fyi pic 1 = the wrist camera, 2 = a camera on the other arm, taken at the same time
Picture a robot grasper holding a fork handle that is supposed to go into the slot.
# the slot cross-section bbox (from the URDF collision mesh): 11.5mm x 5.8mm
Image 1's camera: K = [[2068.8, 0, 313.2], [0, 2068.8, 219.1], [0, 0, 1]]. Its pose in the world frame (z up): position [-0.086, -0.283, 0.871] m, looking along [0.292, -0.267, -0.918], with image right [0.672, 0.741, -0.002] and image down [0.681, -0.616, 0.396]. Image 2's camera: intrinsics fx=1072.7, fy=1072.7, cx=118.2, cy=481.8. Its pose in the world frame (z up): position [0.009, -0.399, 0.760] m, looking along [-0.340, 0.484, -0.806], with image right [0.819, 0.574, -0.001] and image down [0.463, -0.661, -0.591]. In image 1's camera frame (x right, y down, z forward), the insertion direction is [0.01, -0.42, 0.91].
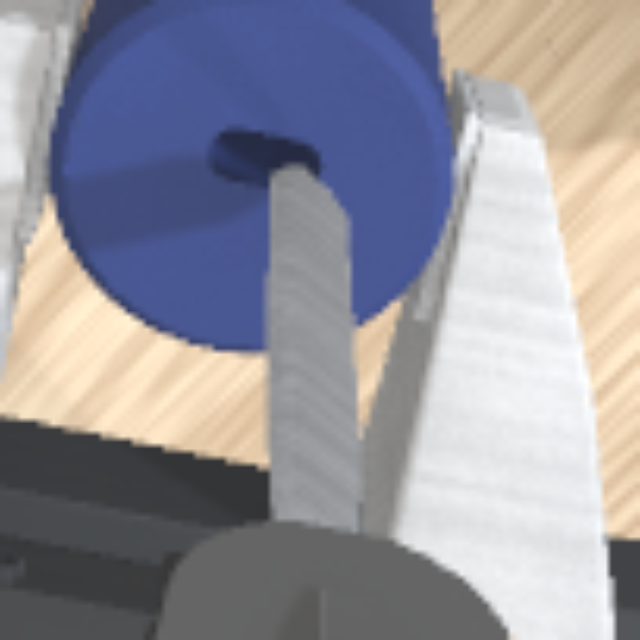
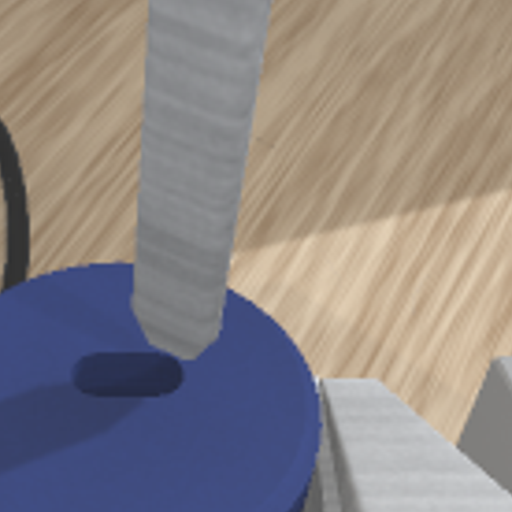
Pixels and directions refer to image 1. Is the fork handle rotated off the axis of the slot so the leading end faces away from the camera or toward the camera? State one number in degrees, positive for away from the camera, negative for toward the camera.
-2

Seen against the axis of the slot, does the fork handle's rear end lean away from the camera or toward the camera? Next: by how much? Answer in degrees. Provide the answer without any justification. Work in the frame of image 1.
Away, 2°

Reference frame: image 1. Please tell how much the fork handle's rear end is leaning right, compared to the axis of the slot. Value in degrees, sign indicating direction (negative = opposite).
1

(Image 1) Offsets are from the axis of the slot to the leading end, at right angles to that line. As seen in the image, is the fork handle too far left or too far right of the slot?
Too far right

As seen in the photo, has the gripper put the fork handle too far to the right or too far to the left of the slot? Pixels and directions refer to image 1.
It has put it too far to the right.

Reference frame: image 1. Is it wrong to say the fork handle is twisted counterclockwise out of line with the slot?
Yes
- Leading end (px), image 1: [308, 184]
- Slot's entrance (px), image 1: [264, 160]
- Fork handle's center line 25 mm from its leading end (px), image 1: [311, 309]
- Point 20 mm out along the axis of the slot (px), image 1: [258, 247]
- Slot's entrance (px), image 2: [127, 374]
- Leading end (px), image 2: [172, 345]
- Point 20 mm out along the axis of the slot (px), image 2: [128, 223]
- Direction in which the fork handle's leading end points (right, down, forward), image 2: [-0.03, 0.54, 0.84]
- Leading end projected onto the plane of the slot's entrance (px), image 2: [170, 372]
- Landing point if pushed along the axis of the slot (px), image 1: [308, 168]

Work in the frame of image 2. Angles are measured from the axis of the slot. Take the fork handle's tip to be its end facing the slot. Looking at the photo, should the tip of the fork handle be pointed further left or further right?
It should be pointed further right.

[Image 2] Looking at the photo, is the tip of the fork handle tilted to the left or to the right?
To the left.
